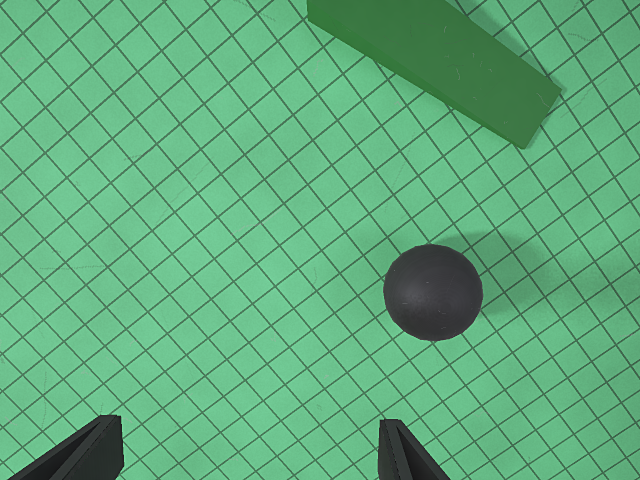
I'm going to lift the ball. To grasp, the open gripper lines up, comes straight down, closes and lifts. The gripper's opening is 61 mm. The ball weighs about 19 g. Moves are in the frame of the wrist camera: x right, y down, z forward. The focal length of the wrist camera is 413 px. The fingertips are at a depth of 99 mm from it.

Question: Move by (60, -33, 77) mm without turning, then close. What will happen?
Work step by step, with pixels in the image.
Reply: Open fingertips: (350, 275) and (493, 278)
Their height above the table: 13 mm
Way in: clear.
The fingers overlap it by 27 mm from their tips.
Width at the pads: 39 mm
Once gripped, the pads press on it head-on.
Weight: about 19 g
Center of mass: (431, 291), 5 mm horizontally from the middle of where it's gripped
The pads can hold that.
Answer: It's held firmly, and lifts cleanly.
